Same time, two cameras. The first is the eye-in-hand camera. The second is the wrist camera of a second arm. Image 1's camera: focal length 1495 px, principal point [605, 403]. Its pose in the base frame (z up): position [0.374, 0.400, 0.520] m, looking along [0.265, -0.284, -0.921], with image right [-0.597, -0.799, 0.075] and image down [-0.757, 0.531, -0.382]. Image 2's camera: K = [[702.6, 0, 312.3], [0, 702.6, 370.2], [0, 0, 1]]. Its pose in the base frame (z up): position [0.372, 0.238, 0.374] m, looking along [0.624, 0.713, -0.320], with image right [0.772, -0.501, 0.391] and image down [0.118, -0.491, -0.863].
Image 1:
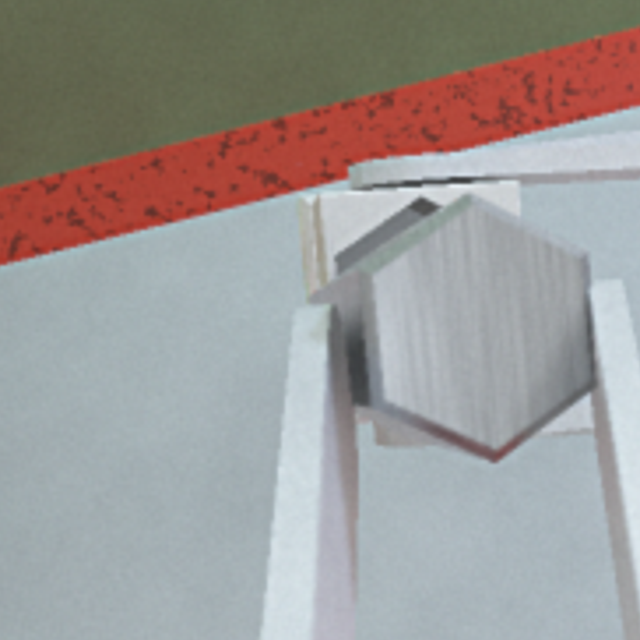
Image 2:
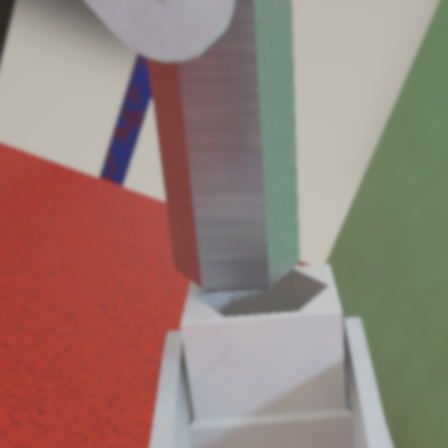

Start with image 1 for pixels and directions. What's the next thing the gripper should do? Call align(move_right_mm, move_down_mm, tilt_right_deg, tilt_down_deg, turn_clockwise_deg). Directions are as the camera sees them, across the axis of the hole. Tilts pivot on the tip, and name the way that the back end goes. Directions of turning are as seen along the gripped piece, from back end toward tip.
align(4.6, -5.0, -3, 2, 0)
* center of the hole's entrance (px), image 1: [430, 301]
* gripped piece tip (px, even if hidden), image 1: [398, 339]
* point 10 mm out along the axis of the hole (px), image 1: [440, 300]
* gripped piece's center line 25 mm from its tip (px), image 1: [429, 335]
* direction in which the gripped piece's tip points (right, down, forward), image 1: [-0.28, -0.02, 0.96]
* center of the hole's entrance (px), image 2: [261, 290]
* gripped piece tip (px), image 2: [237, 271]
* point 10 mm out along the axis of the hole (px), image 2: [256, 243]
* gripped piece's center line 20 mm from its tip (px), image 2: [230, 175]
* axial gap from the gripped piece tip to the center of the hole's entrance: 0.0027 m
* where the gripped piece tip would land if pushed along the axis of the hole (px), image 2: [239, 283]
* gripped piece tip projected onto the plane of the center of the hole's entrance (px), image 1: [396, 338]
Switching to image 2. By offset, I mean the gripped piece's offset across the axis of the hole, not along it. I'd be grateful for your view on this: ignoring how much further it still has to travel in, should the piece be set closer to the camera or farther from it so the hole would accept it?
closer
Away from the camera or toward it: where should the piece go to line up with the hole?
Toward it
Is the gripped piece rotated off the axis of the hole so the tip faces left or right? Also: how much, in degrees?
2 degrees left
